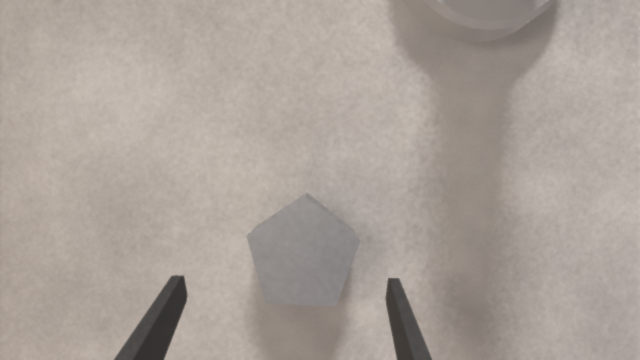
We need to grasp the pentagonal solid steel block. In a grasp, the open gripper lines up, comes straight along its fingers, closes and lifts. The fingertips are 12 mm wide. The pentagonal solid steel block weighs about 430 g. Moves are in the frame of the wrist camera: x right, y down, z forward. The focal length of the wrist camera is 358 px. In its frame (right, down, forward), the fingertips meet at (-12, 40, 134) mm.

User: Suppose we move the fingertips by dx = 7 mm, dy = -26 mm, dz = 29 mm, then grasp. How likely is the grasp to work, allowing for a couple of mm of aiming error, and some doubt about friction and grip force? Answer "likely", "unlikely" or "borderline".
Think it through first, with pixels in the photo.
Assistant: Open fingertips: (224, 210) and (389, 212)
Their height above the table: 30 mm
Way in: clear.
The fingers overlap it by 4 mm from their tips.
They meet a corner or a slope.
That's too steep for friction to hold.
Answer: unlikely

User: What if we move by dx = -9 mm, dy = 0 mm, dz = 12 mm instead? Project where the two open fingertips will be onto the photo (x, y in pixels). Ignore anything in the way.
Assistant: (175, 276) and (359, 278)
